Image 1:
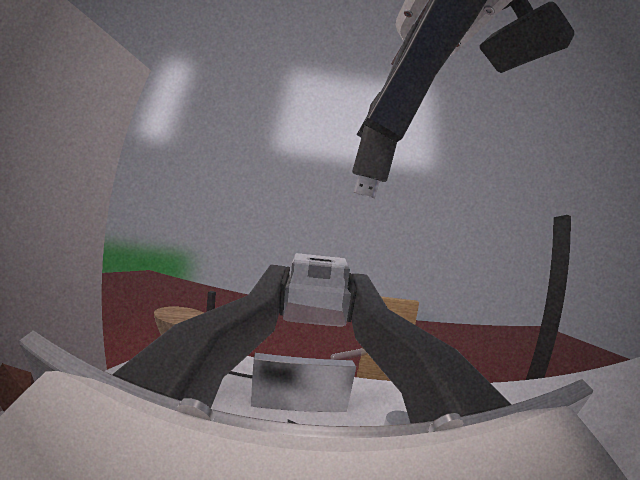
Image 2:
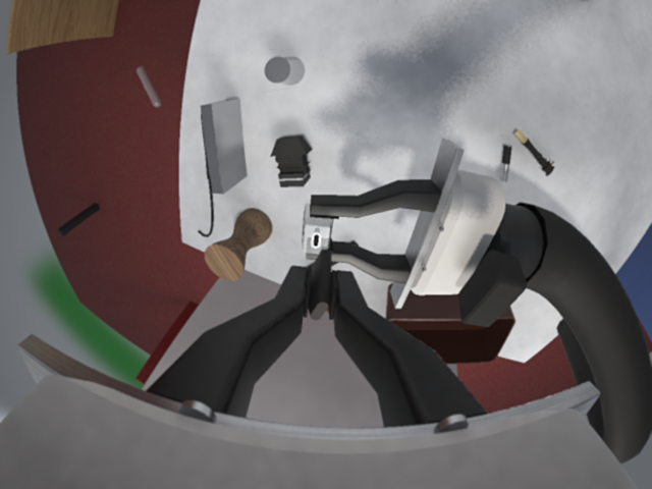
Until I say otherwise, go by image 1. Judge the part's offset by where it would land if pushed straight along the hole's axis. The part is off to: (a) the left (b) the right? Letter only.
b
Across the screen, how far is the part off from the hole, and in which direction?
13.1 mm to the right
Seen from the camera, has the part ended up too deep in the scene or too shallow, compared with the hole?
Too shallow
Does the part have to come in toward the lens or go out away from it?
out
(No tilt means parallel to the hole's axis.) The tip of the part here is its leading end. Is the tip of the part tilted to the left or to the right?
The tip is tilted to the left.
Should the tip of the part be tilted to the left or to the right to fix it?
The tip should be tilted to the right.
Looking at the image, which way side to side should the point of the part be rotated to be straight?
Right
